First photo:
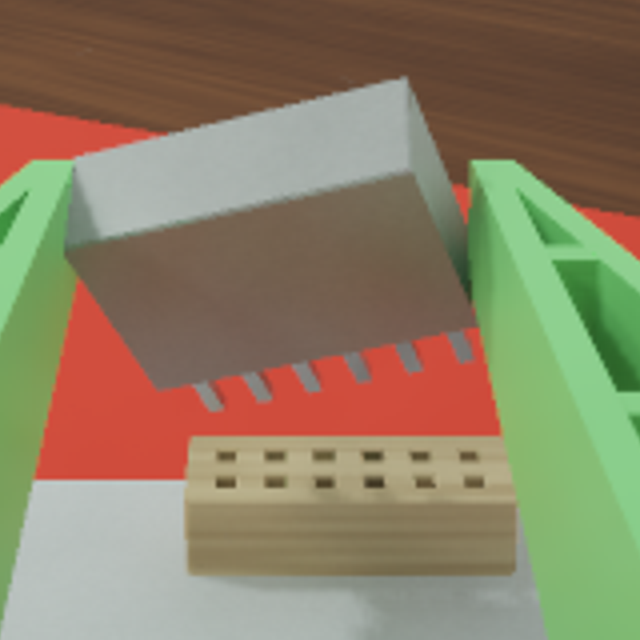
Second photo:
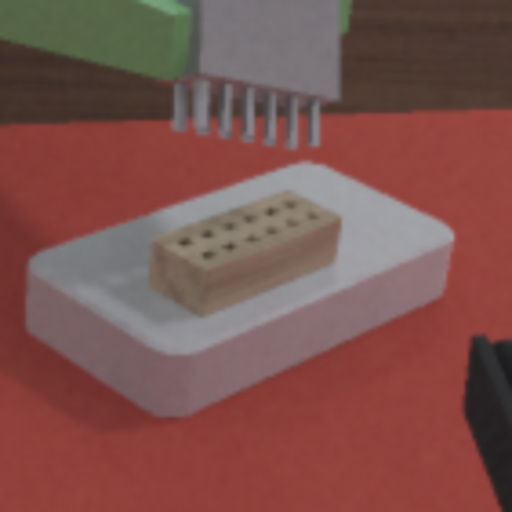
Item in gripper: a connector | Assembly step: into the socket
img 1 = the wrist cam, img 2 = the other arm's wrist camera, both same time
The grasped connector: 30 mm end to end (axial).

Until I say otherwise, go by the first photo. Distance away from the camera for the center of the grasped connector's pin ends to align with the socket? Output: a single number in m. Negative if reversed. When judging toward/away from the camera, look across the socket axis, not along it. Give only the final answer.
0.0041
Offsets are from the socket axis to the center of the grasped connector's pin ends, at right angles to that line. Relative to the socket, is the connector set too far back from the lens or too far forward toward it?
Too far forward toward the lens, 4.1 mm.
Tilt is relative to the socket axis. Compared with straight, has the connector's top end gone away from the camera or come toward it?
Toward
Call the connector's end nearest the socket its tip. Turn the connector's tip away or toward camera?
toward
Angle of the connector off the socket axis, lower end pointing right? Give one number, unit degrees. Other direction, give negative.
18
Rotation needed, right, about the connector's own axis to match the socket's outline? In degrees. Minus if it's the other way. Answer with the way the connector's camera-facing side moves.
5
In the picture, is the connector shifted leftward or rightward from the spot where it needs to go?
It's shifted leftward.
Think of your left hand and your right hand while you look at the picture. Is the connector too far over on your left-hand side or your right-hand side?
It's too far over on the left-hand side.
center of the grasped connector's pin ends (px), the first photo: (339,359)
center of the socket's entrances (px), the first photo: (349,467)
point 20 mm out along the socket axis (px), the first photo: (352,291)
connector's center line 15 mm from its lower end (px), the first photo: (289,267)
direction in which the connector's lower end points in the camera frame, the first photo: [0.33, 0.66, 0.68]
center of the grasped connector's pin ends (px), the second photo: (247,138)
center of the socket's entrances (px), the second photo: (249,227)
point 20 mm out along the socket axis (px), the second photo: (263,117)
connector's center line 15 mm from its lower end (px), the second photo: (249,48)
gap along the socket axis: 0.0145 m
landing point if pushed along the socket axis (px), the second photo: (238,216)
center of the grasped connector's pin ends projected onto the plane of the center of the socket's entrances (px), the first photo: (337,488)
